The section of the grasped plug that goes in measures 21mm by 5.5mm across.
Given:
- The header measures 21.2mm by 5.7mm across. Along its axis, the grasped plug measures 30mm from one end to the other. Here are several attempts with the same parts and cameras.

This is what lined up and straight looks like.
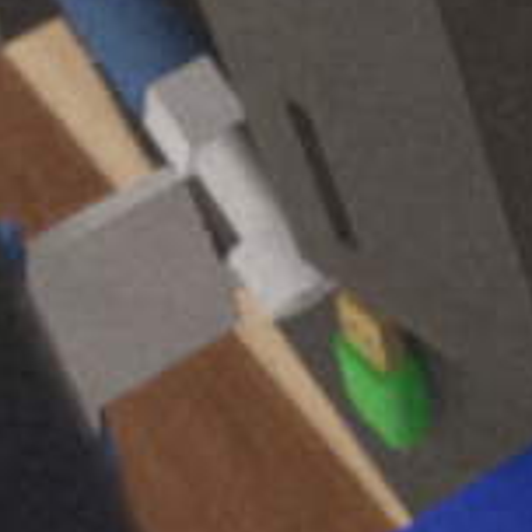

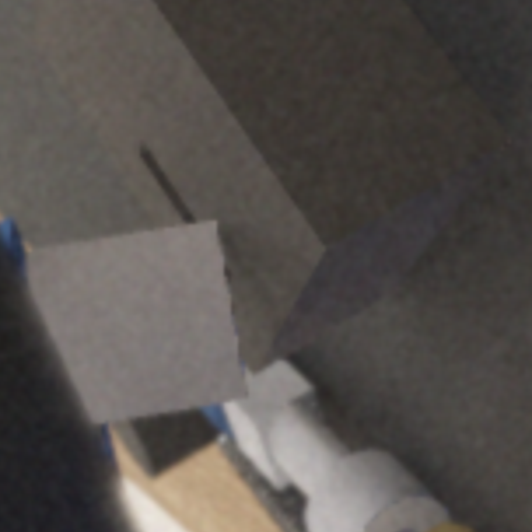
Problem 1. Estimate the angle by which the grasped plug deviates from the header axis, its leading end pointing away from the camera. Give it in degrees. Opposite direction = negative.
-5

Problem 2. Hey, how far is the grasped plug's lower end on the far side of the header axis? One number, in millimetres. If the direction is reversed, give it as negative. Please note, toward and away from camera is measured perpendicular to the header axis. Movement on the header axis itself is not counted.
-11

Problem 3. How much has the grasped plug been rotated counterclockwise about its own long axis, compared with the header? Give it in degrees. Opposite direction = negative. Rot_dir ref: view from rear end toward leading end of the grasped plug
-17

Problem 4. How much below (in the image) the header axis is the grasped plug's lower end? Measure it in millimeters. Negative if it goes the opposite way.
13

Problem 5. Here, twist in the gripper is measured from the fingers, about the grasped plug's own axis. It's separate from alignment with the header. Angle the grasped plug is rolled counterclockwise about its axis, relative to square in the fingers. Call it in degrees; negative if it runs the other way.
27

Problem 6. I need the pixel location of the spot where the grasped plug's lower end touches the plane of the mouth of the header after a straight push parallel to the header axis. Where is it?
[256, 291]

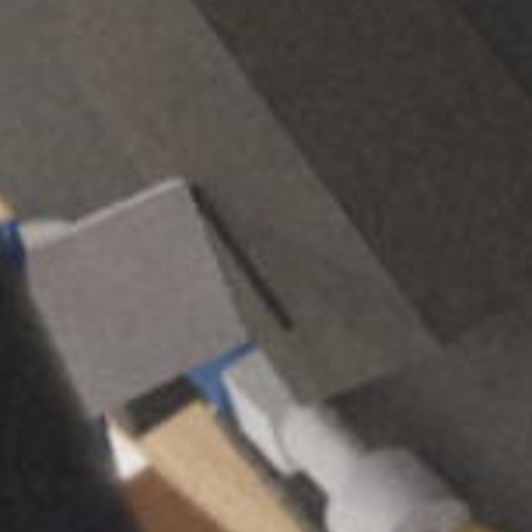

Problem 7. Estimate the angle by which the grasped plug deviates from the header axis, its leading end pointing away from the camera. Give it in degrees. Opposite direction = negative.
4

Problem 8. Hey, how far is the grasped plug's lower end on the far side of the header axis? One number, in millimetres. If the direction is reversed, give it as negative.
-1

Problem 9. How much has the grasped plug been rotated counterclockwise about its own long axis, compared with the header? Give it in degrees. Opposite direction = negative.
-19

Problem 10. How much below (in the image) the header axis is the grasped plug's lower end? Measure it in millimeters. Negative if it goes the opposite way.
-2

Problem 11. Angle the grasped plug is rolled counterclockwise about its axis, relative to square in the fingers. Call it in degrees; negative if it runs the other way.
15

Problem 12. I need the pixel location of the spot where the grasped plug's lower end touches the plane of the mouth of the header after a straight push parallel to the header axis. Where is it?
[233, 243]

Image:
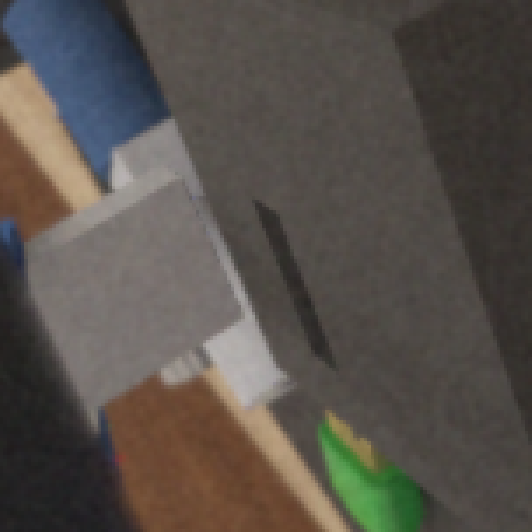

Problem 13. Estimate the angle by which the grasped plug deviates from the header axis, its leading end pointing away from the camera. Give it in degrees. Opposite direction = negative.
-2

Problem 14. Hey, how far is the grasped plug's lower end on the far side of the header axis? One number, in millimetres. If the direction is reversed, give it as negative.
18

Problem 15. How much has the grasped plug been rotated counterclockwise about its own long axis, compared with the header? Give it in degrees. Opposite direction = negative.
0

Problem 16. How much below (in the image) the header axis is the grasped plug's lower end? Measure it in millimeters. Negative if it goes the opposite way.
-10

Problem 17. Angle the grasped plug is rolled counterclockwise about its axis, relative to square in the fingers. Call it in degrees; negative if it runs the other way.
0

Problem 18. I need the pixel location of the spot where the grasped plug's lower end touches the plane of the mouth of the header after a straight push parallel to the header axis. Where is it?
[216, 234]

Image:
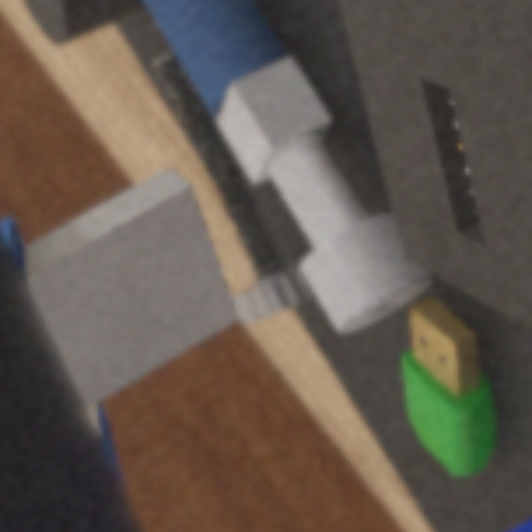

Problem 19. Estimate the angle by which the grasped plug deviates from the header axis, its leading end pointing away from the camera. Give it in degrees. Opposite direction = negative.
-3

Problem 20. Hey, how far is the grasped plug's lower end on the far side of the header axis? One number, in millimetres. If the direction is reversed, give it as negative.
8

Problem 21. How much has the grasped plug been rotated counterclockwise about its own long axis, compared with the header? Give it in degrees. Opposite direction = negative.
-9

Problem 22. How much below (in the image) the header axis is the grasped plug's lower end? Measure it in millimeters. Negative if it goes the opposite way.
-4

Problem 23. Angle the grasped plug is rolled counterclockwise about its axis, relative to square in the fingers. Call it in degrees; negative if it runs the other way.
-9

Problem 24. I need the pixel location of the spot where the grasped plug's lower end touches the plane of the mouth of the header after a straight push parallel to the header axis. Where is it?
[410, 148]
